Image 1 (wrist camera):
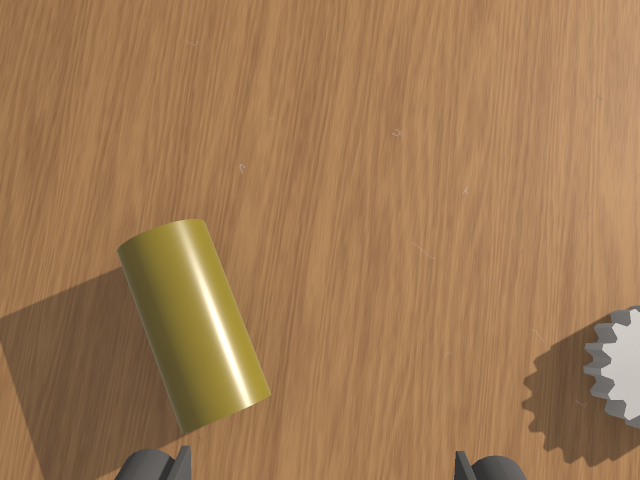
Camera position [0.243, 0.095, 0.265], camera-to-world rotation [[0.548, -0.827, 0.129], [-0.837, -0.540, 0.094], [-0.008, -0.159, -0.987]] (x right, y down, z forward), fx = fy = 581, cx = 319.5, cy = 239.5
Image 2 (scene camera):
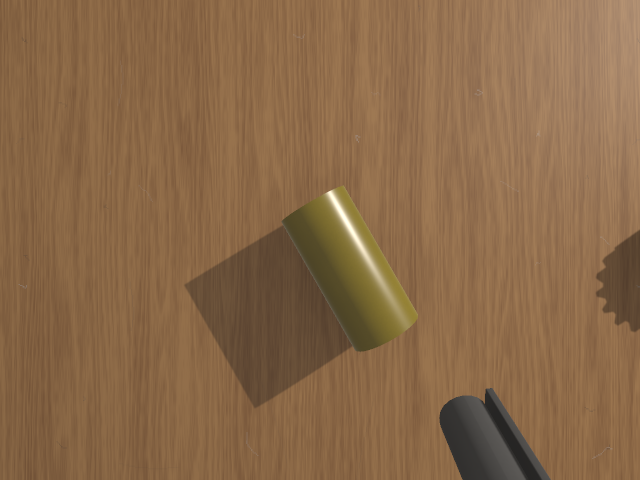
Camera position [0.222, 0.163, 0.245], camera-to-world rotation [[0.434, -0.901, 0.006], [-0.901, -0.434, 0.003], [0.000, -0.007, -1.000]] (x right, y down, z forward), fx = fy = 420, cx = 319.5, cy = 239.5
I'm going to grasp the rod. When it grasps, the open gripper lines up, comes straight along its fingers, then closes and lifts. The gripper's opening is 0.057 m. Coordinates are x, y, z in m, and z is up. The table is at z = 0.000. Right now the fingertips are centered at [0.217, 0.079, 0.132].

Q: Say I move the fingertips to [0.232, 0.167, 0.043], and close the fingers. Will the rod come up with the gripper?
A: No.

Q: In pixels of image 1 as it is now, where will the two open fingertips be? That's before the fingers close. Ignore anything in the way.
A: [80, 251] and [226, 254]

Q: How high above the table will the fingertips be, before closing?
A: 0.043 m

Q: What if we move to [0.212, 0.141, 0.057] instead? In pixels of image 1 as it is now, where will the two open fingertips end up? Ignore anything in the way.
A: [87, 332] and [247, 335]

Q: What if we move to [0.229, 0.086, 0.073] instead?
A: [234, 384] and [410, 387]

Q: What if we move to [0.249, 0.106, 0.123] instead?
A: [183, 285] and [415, 288]

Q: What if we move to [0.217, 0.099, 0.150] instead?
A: [85, 433] and [382, 438]

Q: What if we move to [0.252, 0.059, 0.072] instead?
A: [345, 369] and [520, 372]
